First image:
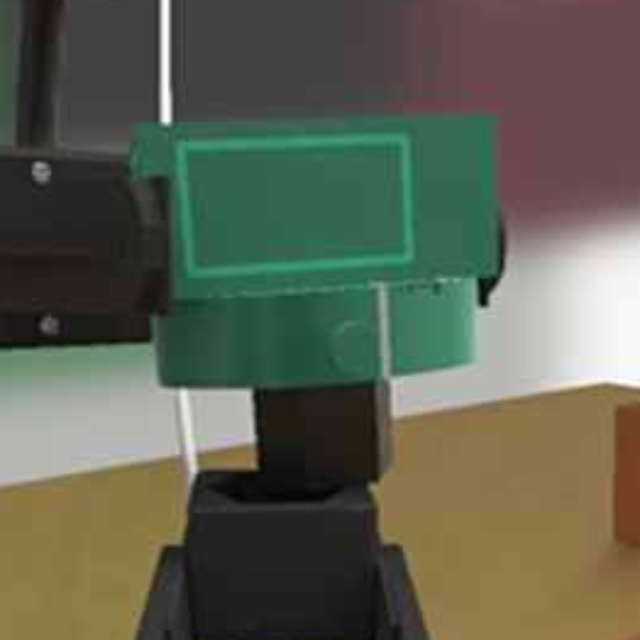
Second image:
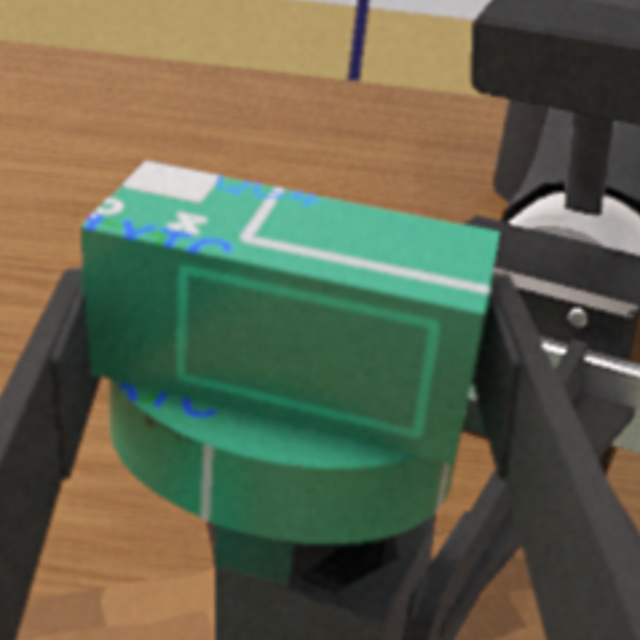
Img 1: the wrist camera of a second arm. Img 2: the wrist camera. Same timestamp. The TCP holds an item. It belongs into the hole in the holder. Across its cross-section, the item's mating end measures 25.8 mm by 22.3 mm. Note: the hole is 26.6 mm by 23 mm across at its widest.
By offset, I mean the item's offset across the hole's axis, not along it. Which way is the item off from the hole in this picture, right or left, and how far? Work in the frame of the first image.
Right, 8.5 mm

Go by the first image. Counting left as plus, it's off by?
-8.5 mm

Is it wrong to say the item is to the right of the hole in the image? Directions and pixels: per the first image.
No

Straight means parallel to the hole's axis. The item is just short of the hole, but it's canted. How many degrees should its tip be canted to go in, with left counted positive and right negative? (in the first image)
+3°

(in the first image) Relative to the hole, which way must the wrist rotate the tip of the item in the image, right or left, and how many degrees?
Left, 3 degrees

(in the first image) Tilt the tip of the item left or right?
Left

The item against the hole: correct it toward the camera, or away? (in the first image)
toward the camera

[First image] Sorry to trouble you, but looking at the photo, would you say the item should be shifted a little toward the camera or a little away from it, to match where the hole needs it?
toward
